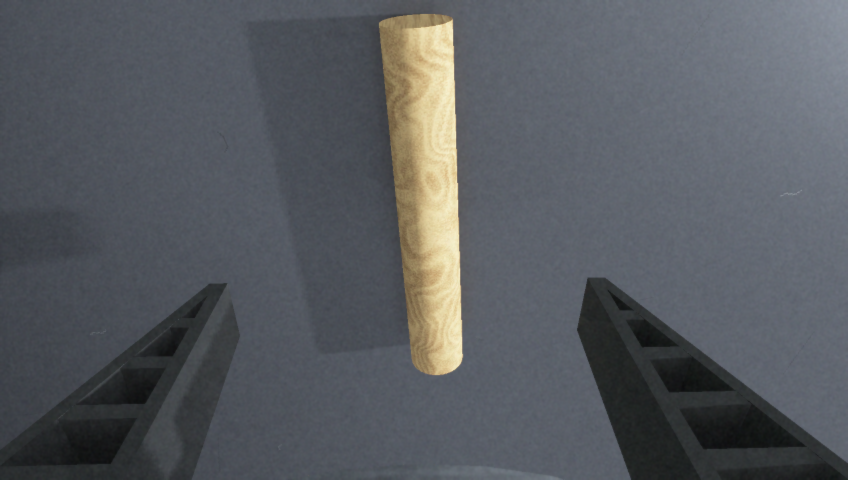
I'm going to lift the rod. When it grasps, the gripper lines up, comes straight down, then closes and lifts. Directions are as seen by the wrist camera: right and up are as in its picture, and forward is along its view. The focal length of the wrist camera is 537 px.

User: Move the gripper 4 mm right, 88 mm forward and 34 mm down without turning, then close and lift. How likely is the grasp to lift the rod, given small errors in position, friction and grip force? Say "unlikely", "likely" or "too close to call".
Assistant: likely

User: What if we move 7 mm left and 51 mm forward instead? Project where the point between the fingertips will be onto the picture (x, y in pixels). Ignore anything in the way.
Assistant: [392, 289]

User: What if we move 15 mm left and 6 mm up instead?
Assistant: [351, 285]

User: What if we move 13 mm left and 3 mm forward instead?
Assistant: [359, 305]

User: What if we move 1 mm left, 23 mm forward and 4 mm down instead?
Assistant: [407, 310]
